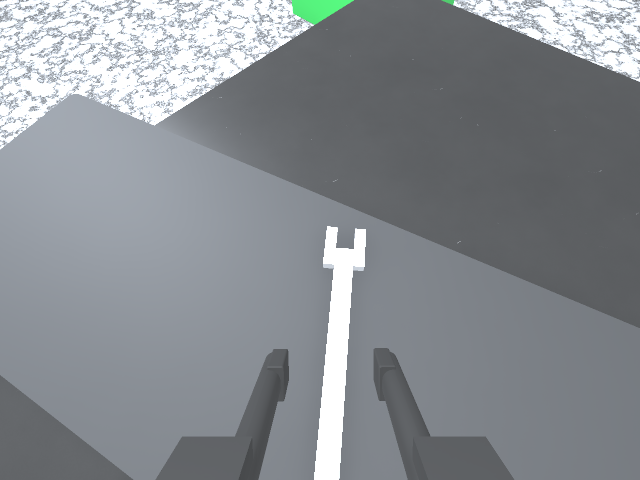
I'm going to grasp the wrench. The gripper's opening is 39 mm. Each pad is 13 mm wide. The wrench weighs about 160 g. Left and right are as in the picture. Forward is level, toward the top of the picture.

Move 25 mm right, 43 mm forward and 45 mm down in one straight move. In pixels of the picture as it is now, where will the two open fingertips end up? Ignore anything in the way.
(339, 303) and (399, 302)

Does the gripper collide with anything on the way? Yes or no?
No

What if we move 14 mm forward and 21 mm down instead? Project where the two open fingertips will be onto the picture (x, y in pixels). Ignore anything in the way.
(293, 341) and (365, 341)

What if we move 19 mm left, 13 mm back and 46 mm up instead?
(212, 389) and (333, 389)

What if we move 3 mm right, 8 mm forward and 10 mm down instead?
(297, 349) and (375, 349)

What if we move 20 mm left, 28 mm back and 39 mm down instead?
(258, 431) and (331, 431)
